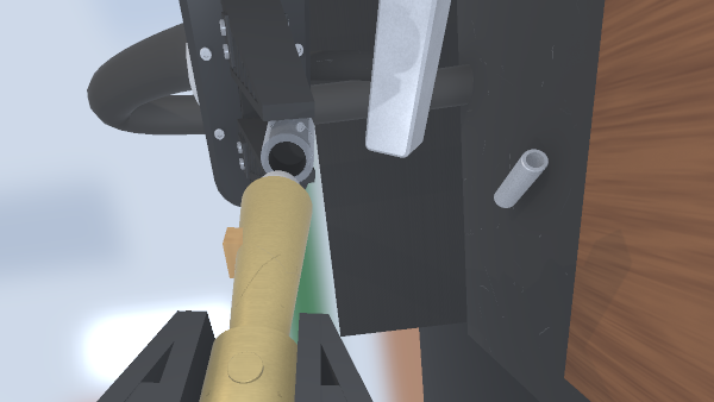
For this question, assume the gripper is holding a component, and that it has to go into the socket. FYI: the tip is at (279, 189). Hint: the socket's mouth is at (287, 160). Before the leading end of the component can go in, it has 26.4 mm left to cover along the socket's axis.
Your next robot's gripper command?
Move the component 1.0 mm right and 4.7 mm away from the camera. Then slide it straight in.

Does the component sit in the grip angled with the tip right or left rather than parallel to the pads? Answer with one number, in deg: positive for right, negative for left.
0

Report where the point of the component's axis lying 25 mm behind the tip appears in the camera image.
(271, 248)

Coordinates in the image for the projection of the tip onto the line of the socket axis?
(281, 205)

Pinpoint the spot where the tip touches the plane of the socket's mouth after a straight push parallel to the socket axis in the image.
(286, 145)
